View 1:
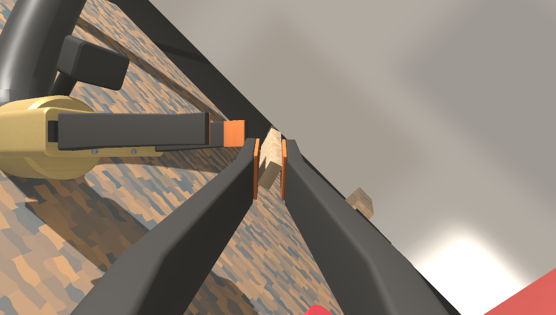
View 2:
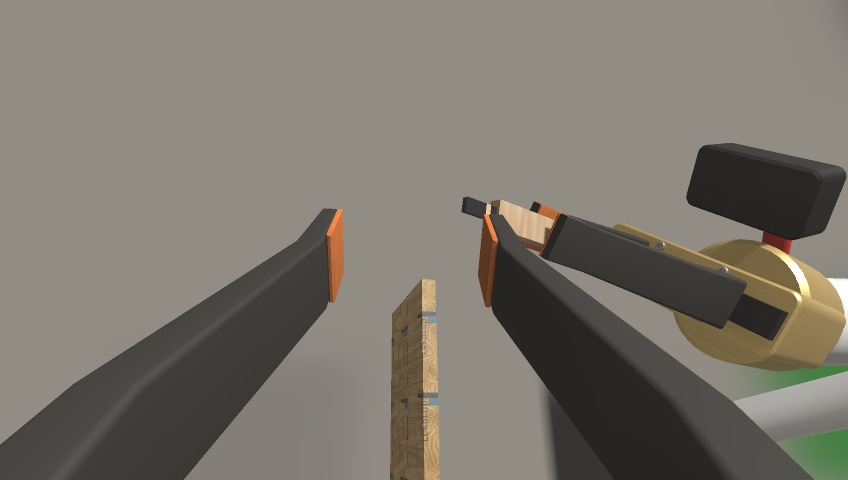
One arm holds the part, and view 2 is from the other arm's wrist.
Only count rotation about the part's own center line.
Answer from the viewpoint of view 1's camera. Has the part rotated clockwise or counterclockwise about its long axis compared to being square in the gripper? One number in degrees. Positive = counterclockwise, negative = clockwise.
-26
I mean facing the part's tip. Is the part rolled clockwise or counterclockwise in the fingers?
Counterclockwise
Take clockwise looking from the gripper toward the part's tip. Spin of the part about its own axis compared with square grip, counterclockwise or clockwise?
Clockwise
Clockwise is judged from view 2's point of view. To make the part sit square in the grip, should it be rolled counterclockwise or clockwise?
Clockwise
